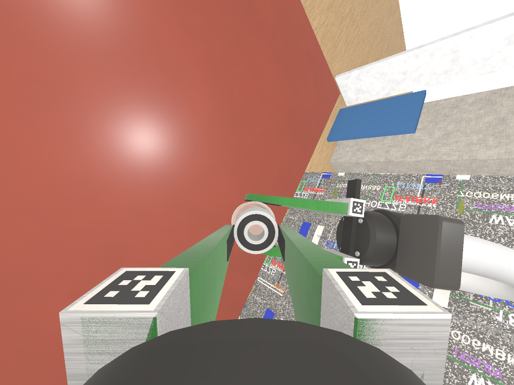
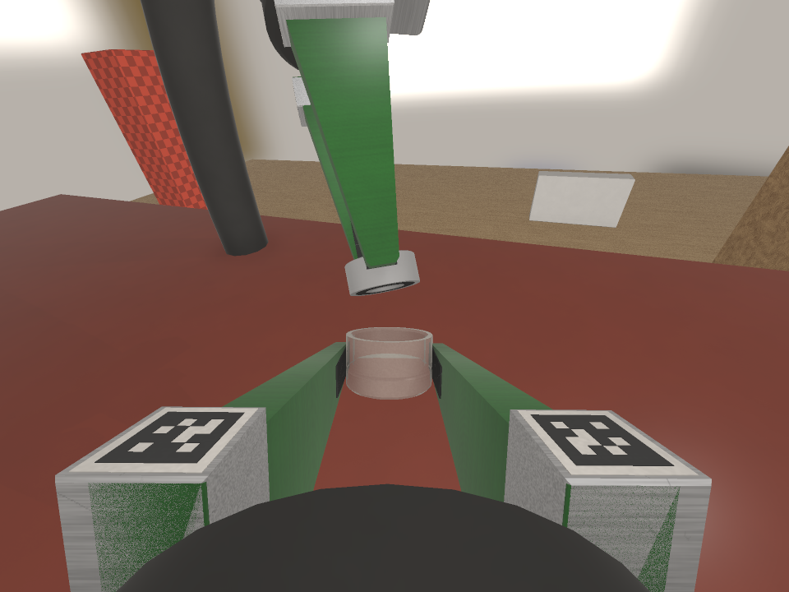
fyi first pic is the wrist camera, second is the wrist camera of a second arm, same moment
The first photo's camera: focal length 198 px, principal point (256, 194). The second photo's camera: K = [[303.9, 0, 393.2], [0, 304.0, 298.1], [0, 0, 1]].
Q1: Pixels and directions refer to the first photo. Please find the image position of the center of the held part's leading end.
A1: (256, 227)

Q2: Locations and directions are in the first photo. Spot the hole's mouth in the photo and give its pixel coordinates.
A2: (254, 223)

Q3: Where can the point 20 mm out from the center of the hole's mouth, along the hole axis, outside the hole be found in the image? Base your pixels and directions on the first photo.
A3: (258, 224)

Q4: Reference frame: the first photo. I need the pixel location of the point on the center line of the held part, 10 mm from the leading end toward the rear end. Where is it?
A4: (256, 231)

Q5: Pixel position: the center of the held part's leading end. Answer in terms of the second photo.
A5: (385, 288)

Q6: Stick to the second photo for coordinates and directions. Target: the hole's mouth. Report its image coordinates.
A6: (389, 333)

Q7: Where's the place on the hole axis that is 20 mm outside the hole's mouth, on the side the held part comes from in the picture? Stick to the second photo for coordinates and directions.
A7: (390, 290)

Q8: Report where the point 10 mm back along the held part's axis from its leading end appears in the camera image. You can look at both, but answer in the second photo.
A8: (381, 267)

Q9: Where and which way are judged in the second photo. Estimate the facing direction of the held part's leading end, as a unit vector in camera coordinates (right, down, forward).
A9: [0.20, 0.98, -0.07]

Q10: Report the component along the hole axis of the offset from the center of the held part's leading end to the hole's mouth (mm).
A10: 20.8 mm

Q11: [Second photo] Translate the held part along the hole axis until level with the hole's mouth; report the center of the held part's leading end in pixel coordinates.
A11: (384, 333)

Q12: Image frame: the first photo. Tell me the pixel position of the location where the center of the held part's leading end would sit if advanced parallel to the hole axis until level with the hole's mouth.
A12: (252, 225)

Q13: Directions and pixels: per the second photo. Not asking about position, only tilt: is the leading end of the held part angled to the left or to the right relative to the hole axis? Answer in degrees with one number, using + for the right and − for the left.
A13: 12

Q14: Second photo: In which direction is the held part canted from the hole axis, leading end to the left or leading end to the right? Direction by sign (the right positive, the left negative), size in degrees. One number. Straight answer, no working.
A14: 12

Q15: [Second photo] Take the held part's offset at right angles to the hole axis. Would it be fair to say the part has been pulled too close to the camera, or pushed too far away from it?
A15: pushed

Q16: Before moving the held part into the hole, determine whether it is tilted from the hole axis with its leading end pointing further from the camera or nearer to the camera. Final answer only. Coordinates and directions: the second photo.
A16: Nearer

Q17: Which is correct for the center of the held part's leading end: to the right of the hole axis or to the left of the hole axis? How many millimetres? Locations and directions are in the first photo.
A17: Left, 1.9 mm

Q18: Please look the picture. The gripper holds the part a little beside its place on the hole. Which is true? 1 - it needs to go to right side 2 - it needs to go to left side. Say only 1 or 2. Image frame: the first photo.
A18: 1
